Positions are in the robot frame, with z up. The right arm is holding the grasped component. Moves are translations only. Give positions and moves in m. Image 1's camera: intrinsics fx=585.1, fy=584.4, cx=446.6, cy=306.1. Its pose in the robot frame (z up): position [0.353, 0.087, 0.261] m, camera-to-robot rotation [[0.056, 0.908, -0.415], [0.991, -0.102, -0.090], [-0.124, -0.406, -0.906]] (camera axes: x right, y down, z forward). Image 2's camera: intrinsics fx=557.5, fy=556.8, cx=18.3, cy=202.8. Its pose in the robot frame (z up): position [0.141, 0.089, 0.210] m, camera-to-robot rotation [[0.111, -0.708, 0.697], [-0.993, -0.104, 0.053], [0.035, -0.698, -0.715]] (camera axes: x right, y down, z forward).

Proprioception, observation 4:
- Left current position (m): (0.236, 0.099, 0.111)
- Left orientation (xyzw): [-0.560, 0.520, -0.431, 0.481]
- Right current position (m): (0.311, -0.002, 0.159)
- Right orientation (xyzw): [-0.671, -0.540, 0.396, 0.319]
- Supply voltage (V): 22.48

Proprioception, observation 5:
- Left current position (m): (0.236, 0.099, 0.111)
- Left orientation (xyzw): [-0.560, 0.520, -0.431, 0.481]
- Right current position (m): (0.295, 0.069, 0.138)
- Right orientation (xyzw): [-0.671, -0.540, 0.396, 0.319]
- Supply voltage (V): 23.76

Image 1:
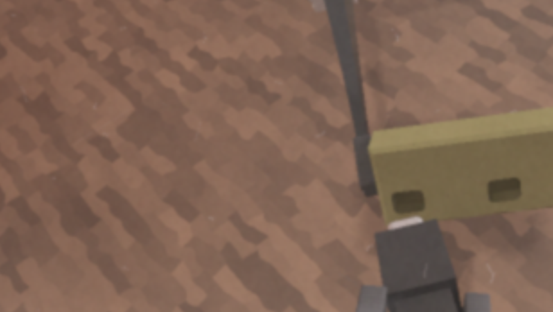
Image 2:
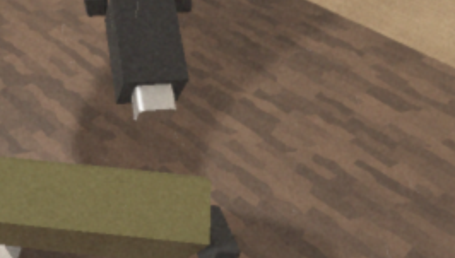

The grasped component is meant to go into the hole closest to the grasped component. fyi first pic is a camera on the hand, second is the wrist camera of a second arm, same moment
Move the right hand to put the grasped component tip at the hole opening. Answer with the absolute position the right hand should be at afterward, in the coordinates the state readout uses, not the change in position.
(0.277, 0.068, 0.126)
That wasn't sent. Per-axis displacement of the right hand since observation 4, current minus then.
(-0.016, 0.071, -0.021)
